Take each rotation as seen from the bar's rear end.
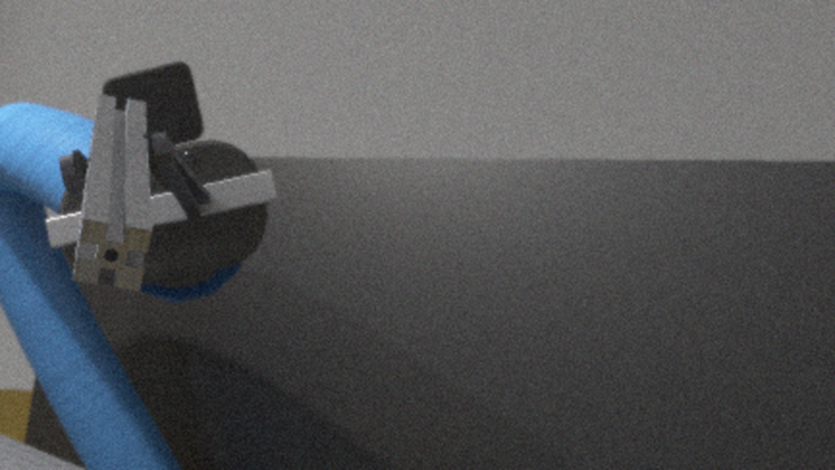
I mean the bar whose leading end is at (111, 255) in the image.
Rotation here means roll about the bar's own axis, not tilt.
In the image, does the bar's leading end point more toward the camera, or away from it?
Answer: toward

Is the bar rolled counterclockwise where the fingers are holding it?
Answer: yes

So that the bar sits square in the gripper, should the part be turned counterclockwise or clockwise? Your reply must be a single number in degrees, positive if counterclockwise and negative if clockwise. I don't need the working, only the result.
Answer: -24
